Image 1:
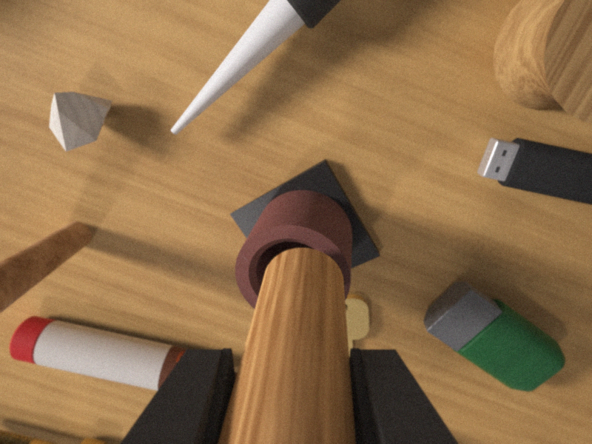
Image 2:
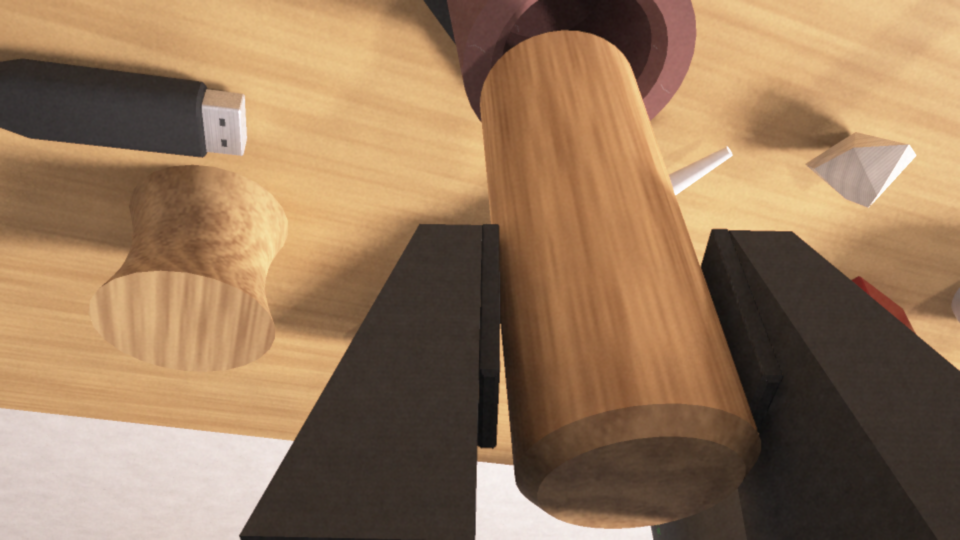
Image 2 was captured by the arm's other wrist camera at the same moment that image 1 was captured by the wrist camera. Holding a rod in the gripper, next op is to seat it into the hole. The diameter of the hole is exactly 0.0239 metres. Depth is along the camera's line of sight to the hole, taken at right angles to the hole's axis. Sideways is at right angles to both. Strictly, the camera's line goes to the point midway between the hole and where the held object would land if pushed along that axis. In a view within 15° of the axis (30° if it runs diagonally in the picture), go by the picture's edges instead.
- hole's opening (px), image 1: (291, 278)
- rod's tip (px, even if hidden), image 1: (303, 279)
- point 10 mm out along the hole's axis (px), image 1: (286, 296)
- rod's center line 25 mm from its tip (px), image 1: (298, 336)
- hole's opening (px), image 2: (579, 62)
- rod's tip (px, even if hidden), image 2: (555, 93)
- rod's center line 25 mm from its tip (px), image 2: (579, 204)
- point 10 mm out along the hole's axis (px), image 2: (594, 100)
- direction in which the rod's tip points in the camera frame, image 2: [-0.05, -0.75, 0.66]
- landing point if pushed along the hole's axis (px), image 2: (550, 78)
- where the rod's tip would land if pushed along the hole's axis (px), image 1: (305, 272)

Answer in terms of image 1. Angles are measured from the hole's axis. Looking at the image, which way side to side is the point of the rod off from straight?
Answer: Left

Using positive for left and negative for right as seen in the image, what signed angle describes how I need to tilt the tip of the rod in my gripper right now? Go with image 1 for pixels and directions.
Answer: -4°

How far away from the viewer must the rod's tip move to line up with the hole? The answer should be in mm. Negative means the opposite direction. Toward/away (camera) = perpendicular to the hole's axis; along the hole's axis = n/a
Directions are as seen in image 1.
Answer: +3

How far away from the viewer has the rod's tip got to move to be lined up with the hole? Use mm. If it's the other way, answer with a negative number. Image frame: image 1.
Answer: +3

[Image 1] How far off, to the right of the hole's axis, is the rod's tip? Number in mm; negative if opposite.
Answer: +4
